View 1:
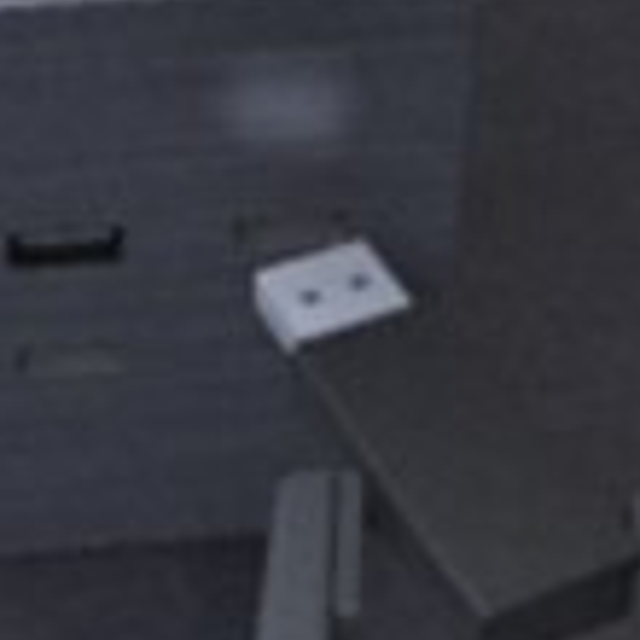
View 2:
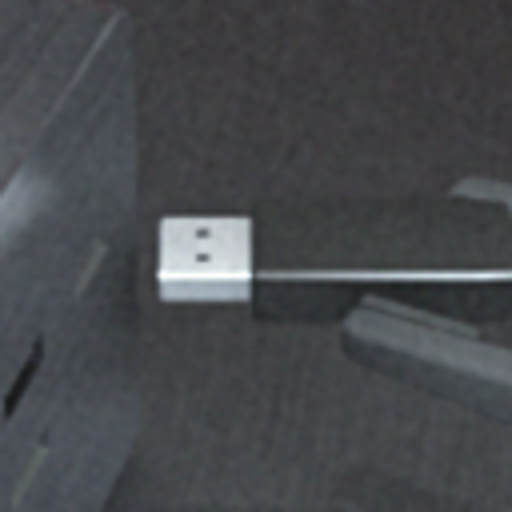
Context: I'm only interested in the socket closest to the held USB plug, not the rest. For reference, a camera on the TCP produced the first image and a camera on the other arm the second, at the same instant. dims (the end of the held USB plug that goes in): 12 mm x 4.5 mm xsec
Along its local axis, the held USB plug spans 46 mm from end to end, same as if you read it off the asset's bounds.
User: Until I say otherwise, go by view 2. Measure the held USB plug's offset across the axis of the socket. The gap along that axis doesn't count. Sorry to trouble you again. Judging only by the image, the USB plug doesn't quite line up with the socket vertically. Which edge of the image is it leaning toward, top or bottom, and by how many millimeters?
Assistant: Top, 2 mm

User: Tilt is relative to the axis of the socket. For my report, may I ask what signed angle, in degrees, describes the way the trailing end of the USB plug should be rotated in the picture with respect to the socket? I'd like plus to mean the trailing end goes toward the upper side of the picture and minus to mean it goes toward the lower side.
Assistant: -12°

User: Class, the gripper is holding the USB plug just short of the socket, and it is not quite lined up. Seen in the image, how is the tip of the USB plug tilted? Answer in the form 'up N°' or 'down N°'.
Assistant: down 12°

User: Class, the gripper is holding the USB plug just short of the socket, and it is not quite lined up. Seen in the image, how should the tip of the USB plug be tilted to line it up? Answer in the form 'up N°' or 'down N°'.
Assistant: up 12°

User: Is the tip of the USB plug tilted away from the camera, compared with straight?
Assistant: No

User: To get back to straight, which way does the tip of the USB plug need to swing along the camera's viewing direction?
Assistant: Away from the camera

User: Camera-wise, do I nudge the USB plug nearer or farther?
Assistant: farther

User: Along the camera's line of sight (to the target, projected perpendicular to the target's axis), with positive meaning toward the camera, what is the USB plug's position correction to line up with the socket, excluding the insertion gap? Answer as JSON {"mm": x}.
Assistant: {"mm": -2}
